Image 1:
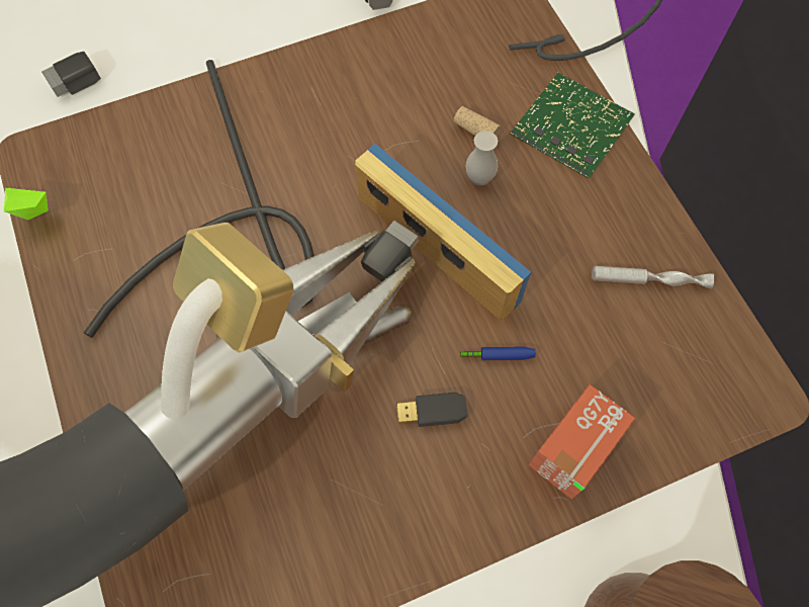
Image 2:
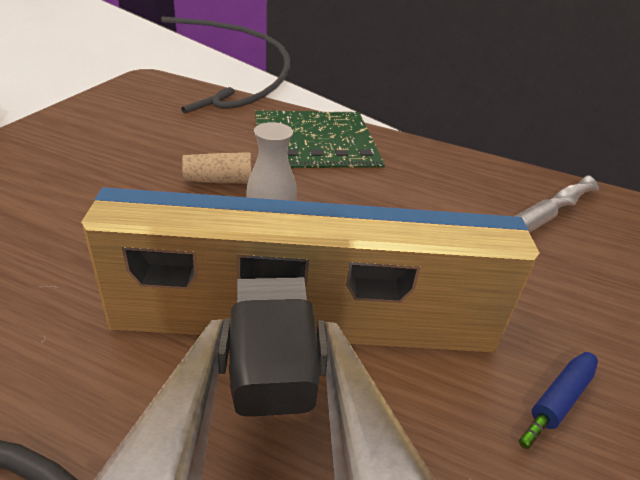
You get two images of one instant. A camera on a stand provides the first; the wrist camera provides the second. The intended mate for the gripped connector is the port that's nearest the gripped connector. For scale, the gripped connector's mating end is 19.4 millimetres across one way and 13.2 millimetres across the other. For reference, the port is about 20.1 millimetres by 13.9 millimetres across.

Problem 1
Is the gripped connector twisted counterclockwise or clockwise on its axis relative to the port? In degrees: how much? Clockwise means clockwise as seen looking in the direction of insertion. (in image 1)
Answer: 0°
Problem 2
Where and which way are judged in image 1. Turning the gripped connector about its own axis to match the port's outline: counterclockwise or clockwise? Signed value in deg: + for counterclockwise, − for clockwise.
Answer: 0
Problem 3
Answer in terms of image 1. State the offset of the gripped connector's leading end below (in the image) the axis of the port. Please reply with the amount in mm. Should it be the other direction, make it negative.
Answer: 0.0
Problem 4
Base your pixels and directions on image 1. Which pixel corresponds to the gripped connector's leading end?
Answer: (406, 232)
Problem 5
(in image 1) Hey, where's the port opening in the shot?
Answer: (414, 225)
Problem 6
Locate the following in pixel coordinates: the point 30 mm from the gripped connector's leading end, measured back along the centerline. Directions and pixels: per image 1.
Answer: (378, 266)
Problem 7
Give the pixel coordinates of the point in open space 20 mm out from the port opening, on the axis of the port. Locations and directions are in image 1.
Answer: (393, 244)
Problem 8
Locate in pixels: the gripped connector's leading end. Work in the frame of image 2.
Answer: (270, 292)
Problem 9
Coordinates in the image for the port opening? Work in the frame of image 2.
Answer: (272, 276)
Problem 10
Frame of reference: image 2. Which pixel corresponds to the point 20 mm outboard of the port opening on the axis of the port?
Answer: (266, 324)
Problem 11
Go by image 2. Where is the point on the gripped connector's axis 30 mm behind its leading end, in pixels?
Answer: (275, 381)
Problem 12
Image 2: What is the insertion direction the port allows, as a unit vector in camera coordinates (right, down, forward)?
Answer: [0.01, -0.61, 0.79]
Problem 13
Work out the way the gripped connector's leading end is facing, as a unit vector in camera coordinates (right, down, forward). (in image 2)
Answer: [-0.11, -0.69, 0.71]
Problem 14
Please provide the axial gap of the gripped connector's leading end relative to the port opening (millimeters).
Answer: 7.3 mm
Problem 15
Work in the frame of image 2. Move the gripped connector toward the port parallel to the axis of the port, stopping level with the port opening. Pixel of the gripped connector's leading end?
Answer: (272, 276)
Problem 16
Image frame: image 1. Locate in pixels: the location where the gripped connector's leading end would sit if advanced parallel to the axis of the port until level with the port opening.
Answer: (414, 225)
